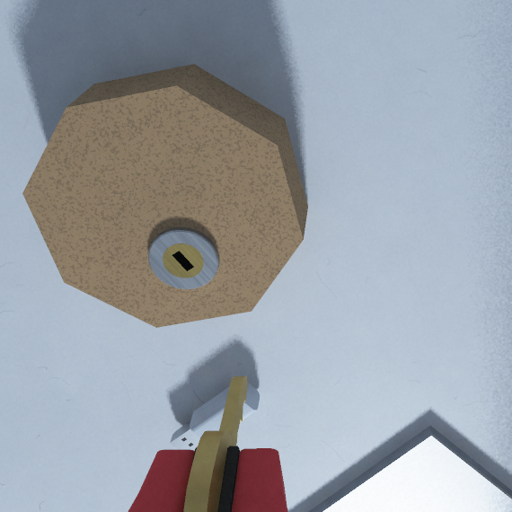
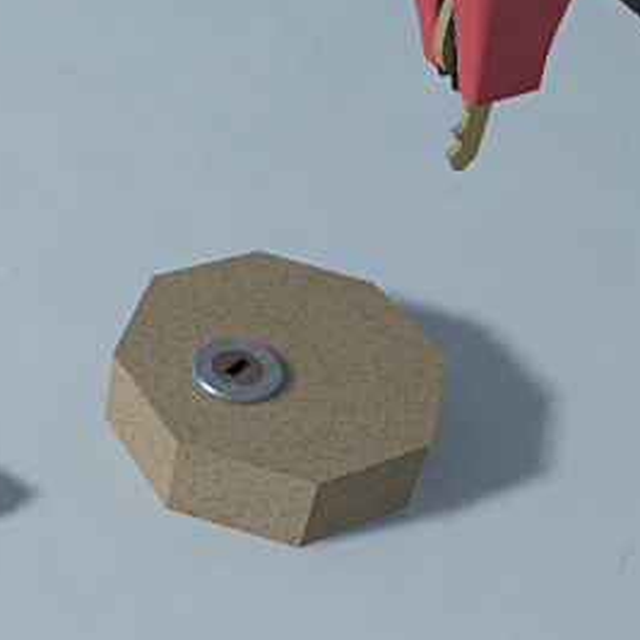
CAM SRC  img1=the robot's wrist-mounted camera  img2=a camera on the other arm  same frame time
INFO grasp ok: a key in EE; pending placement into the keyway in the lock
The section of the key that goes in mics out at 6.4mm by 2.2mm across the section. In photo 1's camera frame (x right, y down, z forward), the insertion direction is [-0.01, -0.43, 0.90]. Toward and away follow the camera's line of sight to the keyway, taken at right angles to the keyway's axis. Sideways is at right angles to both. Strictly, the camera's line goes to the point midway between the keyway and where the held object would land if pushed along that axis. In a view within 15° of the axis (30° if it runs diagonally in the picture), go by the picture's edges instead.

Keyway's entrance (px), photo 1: (183, 261)
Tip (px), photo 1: (241, 380)
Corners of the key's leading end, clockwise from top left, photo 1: (235, 376), (246, 376), (247, 383), (236, 384)
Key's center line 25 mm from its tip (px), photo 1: (217, 488)
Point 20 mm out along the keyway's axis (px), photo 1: (166, 299)
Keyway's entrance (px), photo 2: (237, 367)
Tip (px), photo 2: (455, 167)
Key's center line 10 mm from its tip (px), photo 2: (468, 121)
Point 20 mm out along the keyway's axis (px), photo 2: (251, 301)
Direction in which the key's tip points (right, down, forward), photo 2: [-0.11, 0.75, 0.66]
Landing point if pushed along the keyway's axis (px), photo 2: (368, 449)
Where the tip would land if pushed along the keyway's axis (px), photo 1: (281, 201)

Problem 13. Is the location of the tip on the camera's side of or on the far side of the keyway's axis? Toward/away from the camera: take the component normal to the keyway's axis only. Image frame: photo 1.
Camera's side

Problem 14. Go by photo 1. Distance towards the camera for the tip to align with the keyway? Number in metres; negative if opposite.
-0.0300

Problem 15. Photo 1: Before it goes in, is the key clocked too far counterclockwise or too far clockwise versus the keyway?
clockwise

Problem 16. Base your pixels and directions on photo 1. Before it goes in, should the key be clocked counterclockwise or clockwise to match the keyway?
counterclockwise
